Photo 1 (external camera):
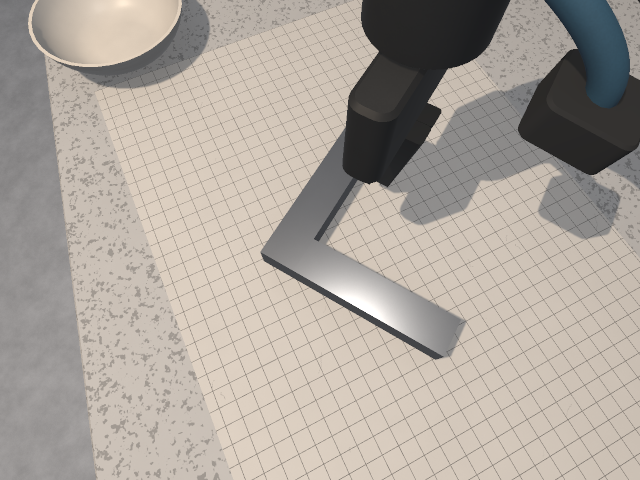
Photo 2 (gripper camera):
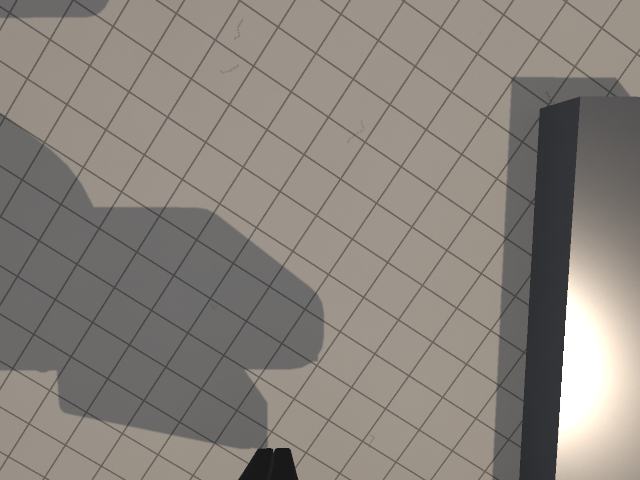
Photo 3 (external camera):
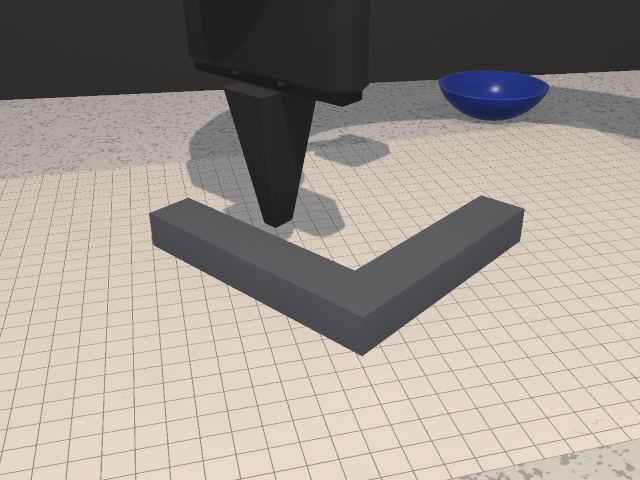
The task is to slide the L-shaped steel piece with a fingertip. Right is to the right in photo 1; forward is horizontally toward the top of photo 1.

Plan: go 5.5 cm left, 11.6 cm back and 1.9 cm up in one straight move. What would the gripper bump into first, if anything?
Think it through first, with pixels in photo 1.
Path of the gripper's tip: [381, 179] to [312, 317]
Height above the table: 1.6 cm to 3.5 cm
Nothing is in the way.
Answer: Nothing
